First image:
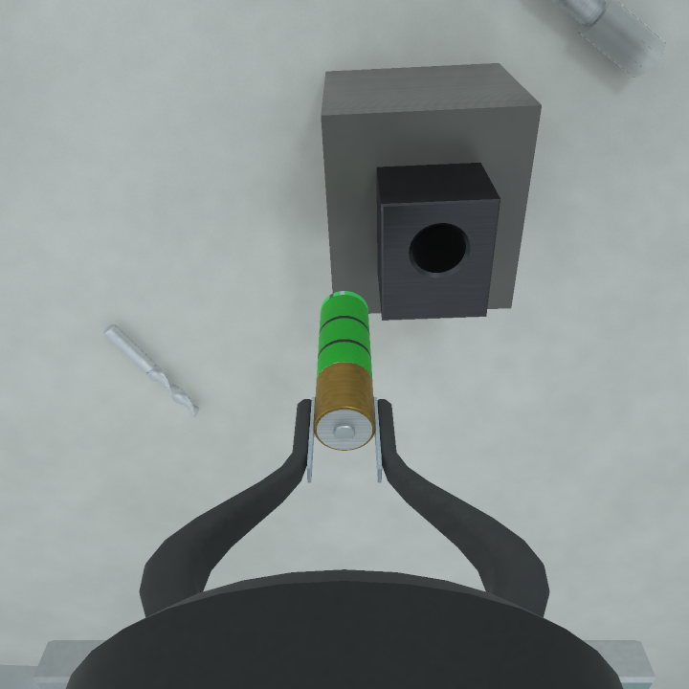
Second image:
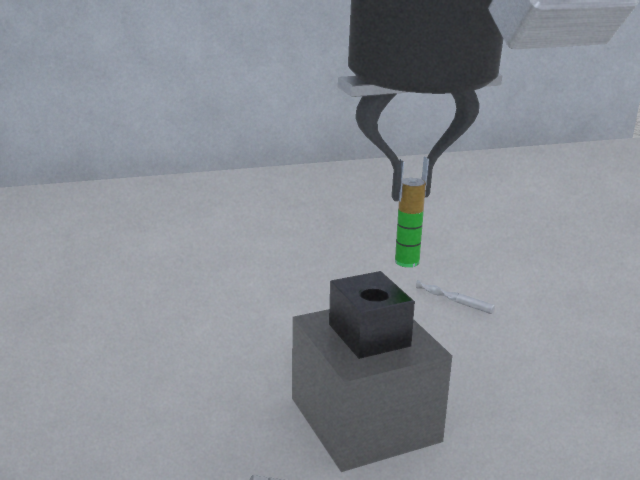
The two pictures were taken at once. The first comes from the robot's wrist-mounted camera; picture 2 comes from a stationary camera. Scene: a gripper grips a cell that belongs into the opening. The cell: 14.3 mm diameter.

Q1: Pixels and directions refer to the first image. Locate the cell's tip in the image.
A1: (344, 310)
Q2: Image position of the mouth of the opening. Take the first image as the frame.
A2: (439, 251)
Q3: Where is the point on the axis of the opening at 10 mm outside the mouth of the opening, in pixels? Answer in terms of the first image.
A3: (444, 268)
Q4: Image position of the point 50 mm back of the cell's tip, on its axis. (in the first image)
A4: (344, 430)
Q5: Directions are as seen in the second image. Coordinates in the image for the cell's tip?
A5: (407, 262)
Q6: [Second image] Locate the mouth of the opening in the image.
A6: (374, 293)
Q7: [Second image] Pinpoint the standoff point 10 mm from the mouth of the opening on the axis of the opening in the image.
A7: (375, 277)
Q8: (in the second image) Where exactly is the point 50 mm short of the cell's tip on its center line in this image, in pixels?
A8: (413, 181)
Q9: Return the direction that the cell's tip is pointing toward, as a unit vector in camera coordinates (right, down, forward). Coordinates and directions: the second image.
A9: [-0.02, 0.91, 0.42]
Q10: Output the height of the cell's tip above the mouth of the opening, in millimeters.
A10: 7.3 mm
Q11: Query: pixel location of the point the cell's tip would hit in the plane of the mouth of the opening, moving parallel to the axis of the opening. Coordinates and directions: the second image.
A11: (406, 273)
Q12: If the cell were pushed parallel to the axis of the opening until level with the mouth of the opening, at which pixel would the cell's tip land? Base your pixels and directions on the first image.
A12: (344, 297)
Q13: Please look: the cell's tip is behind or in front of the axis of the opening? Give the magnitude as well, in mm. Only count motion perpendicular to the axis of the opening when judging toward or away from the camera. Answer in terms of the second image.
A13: Behind, 27.1 mm
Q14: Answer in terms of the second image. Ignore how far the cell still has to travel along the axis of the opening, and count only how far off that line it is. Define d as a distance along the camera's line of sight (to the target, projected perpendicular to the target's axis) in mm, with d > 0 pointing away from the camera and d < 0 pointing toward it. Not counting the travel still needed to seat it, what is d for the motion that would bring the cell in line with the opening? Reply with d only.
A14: -27.1
